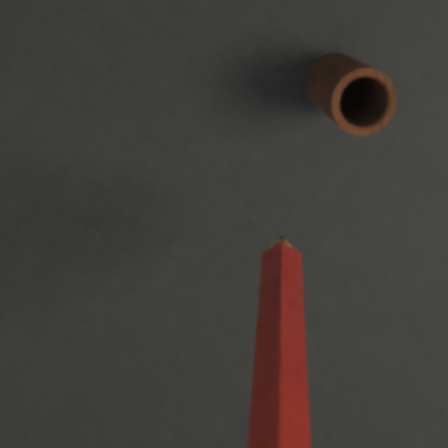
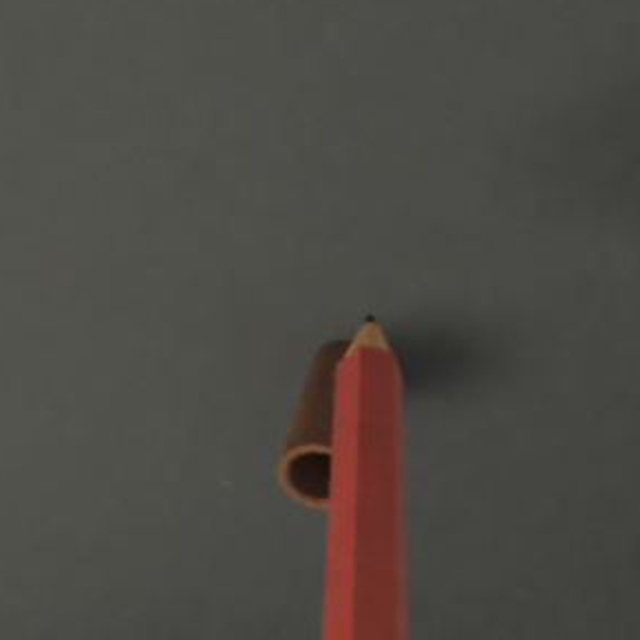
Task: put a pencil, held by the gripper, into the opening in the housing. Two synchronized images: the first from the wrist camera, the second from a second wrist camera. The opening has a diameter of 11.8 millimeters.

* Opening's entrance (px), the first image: (364, 102)
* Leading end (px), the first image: (281, 238)
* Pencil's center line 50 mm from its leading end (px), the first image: (280, 329)
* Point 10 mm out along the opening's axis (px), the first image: (375, 110)
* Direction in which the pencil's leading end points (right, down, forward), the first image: [0.02, -0.43, 0.90]
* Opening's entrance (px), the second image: (319, 477)
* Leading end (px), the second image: (370, 317)
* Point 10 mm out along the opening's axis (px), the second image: (309, 514)
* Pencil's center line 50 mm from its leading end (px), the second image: (367, 511)
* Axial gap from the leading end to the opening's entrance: 0.2 mm
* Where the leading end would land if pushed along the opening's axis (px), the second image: (370, 316)
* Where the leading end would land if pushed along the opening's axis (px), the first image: (281, 238)
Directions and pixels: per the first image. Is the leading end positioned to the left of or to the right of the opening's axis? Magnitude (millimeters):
Left, 19.7 mm
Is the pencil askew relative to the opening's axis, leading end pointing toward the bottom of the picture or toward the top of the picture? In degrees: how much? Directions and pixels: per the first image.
Up, 1.2°
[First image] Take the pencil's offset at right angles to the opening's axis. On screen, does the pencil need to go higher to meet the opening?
Yes
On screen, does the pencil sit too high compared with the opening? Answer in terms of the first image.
No
